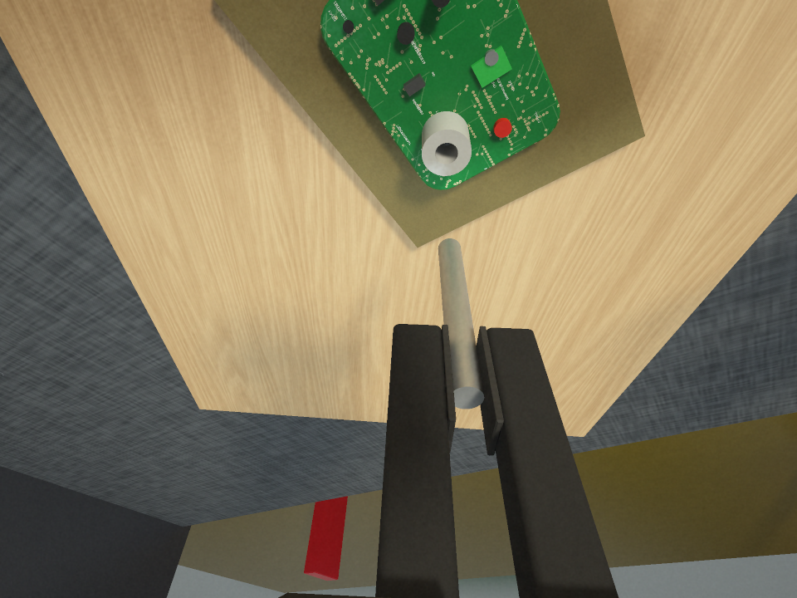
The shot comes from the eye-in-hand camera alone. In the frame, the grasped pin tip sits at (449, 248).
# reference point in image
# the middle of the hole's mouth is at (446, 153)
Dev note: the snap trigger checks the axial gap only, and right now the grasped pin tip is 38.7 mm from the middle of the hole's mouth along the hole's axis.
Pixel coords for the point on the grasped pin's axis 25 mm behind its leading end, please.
(455, 297)

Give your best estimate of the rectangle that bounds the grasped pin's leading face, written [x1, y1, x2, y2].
[438, 238, 460, 257]

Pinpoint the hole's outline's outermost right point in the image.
(458, 152)

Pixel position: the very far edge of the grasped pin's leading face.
(450, 257)

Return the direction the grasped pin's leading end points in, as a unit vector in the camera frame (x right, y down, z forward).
[0.03, -0.61, 0.79]

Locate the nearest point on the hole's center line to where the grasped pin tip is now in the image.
(451, 219)

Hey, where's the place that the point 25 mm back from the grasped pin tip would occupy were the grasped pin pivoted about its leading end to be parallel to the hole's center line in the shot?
(453, 308)

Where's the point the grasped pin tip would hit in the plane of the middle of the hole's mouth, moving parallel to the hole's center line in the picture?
(444, 180)

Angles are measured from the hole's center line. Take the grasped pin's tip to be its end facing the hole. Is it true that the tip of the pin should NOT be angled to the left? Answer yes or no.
yes

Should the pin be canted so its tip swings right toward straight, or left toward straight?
Right

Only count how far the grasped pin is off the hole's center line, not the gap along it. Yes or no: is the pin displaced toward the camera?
No

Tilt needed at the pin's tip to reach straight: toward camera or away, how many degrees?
Toward, 9°

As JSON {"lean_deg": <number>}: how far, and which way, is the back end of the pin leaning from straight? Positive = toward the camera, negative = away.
{"lean_deg": 9}
